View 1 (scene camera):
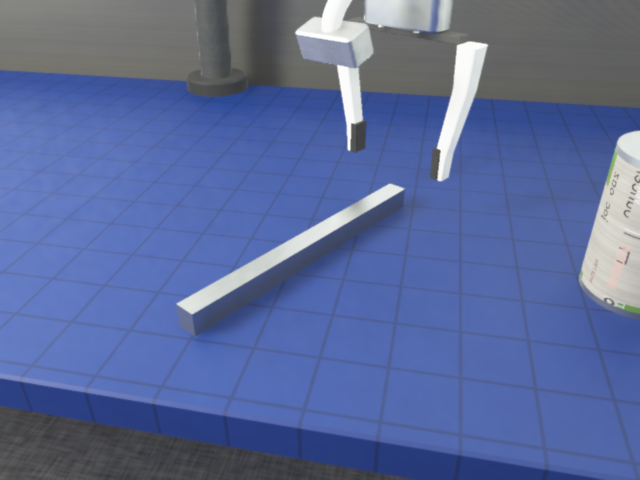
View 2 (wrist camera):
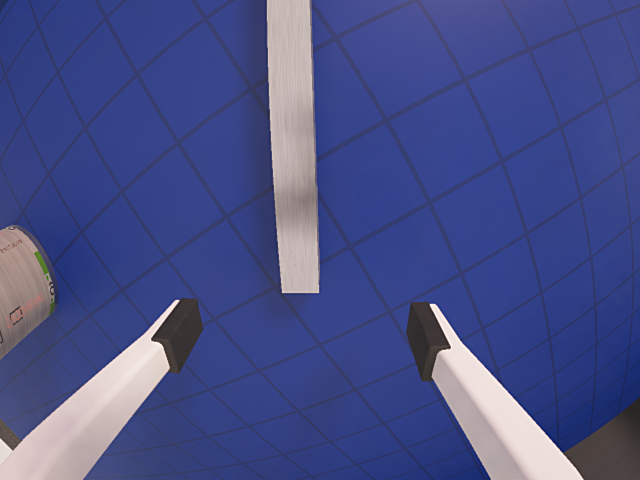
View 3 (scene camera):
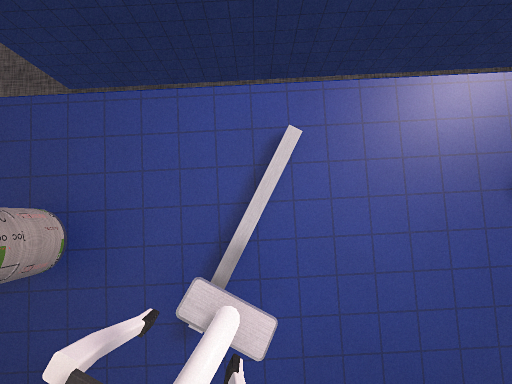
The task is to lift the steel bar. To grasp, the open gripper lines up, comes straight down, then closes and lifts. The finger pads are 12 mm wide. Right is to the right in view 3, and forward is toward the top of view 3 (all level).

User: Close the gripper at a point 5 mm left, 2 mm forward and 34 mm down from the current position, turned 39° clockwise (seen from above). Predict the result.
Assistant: It slips out as the fingers close.
